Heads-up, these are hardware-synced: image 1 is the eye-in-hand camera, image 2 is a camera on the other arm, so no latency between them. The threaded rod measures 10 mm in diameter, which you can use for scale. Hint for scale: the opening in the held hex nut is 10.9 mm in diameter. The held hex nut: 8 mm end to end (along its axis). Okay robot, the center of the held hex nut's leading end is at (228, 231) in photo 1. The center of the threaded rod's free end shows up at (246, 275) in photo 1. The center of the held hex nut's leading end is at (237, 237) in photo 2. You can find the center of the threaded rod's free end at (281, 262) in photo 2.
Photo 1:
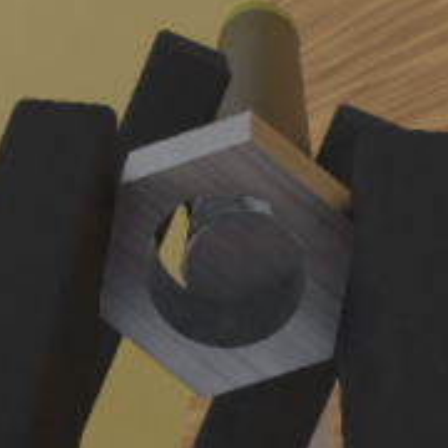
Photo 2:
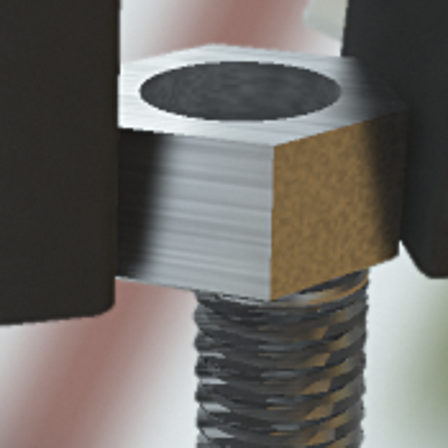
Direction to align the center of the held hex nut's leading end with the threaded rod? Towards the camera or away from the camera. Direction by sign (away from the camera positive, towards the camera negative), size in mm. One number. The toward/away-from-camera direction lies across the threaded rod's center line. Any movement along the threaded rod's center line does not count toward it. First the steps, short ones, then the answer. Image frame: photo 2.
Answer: Photo 2: leading end at (237, 237), threaded rod at (281, 262)
Photo 1: leading end at (228, 231), threaded rod at (246, 275)
Let g be the gap along the axis, d the offset away from photo 2's camera, and s the offset to the right in photo 2
s ≈ -2.4 mm
In photo 2 it looks 1.4 mm out along the axis: 0.93 g + 0.37 d + 0.01 s = 1.4
In photo 1 it looks -3.1 mm out along the axis: 0.31 g - 0.9 d + 0.29 s = -3.1
Solving: g = 0.4 mm, d = 2.8 mm
Final answer: -2.8
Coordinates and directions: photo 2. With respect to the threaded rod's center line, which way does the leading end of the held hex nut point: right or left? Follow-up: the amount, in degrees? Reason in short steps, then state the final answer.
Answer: Leading end at (237, 237)
10 mm back along its center line: (240, 62)
If it were straight, that would be at (237, 60)
The difference has a component of 2.9 px right
At about 18.84 px/mm, that's 2.9 / 18.84 = 0.2 mm
Its rear end leans asin(0.2 / 10) = 1° that way, so its leading end points left
Final answer: 1 degree left
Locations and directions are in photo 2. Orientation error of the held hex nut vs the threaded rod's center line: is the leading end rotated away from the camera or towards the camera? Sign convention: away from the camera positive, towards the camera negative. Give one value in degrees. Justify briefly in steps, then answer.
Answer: Leading end at (237, 237)
10 mm back along its center line: (240, 62)
If it were straight, that would be at (237, 60)
The difference has a component of 1.4 px towards the camera
At about 4.72 px/mm, that's 1.4 / 4.72 = 0.3 mm
Its rear end leans asin(0.3 / 10) = 2° that way, so its leading end points away from the camera
Final answer: +2
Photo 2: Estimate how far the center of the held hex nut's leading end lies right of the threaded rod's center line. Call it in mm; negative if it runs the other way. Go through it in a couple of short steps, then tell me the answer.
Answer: Leading end at (237, 237), threaded rod at (281, 262)
Gap along the axis ≈ 0.4 mm
Pushed straight on, it lands at (237, 244)
Its miss has a component of 43.2 px left
Scale that way ≈ 18.02 px/mm
Offset = 43.2 / 18.02 = 2.4 mm
Final answer: -2.4
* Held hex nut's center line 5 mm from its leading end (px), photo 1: (227, 254)
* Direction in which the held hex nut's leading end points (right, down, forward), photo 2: [0.01, 0.87, 0.49]
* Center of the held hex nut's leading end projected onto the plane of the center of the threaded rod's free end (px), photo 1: (228, 229)
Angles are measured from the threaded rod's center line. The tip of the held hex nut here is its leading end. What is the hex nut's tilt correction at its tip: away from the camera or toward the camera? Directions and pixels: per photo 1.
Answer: The tip needs 2° away from the camera.
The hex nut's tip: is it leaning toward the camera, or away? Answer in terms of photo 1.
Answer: toward
